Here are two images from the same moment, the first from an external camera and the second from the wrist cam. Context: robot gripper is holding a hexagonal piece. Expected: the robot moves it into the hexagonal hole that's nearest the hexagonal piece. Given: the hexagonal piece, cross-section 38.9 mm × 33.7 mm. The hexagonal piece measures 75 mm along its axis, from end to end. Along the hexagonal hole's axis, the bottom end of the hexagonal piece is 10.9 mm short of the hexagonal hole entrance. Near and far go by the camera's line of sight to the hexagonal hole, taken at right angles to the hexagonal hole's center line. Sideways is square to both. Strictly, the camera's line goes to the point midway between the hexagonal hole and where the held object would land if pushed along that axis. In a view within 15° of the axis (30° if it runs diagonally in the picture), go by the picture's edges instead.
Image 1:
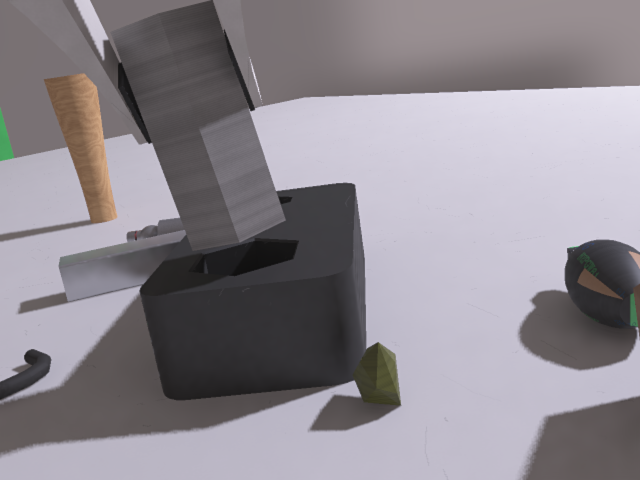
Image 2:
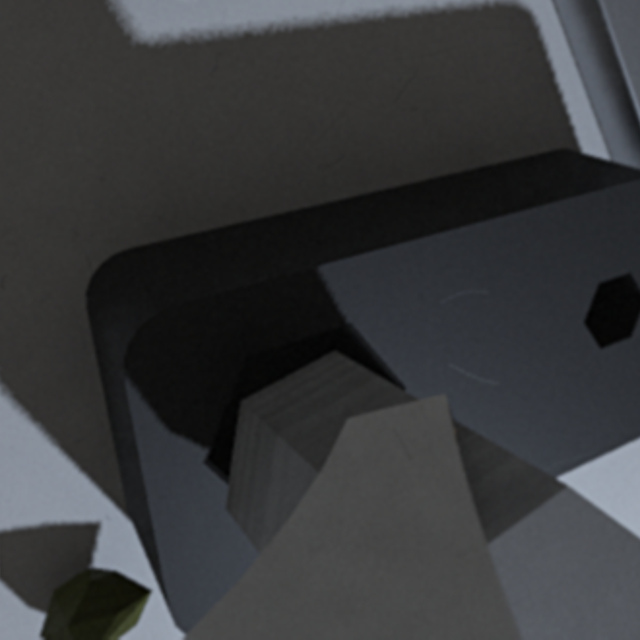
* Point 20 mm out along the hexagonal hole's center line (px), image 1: (235, 202)
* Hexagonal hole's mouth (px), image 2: (311, 422)
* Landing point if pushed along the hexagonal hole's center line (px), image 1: (244, 257)
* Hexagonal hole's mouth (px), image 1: (245, 255)
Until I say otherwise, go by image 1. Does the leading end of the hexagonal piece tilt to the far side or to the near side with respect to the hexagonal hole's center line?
Near side
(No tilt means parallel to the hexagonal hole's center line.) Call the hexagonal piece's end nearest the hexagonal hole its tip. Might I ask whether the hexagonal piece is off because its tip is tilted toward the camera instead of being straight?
Yes
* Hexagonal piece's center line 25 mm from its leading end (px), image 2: (374, 497)
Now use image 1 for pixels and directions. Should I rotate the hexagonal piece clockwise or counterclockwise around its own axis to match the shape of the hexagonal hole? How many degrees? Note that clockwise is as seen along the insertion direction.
11 degrees clockwise
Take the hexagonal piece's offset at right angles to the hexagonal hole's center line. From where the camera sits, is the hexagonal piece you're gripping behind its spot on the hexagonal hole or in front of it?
In front
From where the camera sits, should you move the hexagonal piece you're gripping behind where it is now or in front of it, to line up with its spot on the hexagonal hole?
Behind
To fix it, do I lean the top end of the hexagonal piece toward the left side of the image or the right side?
Right side
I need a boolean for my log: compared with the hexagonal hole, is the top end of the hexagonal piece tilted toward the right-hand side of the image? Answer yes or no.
no
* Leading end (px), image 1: (239, 229)
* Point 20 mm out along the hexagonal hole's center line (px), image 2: (351, 468)
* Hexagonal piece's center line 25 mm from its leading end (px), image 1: (215, 163)
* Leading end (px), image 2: (320, 451)
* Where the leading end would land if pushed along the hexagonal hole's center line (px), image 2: (299, 427)
